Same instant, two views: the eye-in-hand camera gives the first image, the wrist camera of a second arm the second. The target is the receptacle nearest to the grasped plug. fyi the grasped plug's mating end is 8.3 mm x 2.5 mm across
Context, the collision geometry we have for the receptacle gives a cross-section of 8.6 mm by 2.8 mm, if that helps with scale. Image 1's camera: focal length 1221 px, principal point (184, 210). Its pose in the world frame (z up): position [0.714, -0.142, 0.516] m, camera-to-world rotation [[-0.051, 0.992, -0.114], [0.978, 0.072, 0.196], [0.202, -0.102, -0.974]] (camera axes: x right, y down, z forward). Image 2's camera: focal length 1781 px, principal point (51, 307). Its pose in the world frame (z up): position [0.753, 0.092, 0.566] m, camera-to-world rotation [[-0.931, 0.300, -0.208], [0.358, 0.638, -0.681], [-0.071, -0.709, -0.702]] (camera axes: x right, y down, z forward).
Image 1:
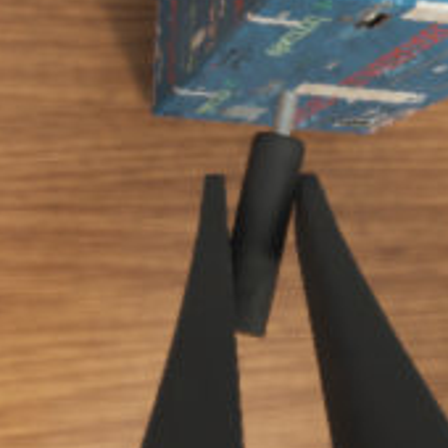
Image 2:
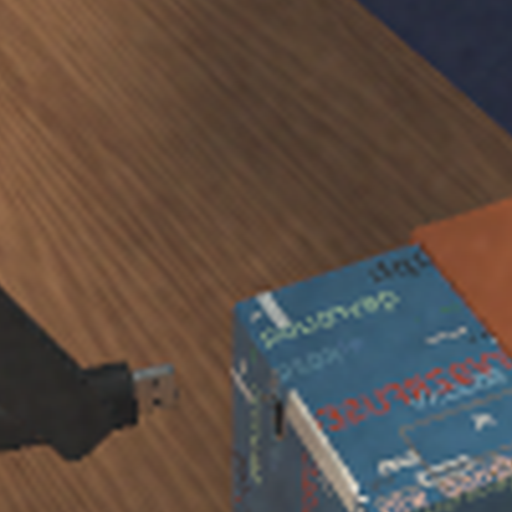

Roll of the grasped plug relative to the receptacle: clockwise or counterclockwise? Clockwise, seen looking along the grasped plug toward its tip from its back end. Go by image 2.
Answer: Counterclockwise
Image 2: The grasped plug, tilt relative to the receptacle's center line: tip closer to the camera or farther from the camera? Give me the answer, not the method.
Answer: Closer
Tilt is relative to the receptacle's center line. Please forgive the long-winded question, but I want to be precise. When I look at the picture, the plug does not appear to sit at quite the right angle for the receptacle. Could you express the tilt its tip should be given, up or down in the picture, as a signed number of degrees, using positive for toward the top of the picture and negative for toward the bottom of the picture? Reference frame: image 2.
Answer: +7.6°
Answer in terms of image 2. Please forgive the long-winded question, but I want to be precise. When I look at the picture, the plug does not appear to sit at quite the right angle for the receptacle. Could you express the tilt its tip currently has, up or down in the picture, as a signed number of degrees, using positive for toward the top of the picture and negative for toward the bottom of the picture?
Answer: -7.6°
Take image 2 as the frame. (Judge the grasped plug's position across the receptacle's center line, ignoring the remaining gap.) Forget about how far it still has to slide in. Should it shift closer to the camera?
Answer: Yes
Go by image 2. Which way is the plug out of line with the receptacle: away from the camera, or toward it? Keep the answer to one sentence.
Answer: It is out of line away from the camera.
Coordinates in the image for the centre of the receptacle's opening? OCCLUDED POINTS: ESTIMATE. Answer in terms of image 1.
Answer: (372, 21)
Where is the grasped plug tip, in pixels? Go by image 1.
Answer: (288, 95)
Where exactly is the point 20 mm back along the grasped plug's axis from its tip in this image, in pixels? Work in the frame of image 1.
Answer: (259, 228)
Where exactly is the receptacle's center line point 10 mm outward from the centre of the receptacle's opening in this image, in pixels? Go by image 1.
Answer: (370, 86)
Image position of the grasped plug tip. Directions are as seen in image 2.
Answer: (174, 384)
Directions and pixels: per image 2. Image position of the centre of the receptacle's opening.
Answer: (278, 417)
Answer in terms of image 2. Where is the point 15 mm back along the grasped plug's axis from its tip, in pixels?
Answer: (85, 402)
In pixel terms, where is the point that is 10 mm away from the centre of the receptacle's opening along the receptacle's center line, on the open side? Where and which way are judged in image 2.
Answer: (222, 436)
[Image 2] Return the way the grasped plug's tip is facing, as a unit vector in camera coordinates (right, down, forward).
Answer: [0.98, -0.19, 0.09]
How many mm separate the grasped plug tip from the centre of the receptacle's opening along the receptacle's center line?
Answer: 12.8 mm
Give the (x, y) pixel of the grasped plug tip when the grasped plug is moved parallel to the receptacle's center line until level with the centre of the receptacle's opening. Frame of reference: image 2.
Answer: (244, 361)
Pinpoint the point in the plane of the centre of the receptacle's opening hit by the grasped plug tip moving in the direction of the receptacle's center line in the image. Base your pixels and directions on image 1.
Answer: (292, 10)
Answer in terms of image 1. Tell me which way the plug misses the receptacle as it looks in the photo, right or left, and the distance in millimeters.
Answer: Left, 11.8 millimeters
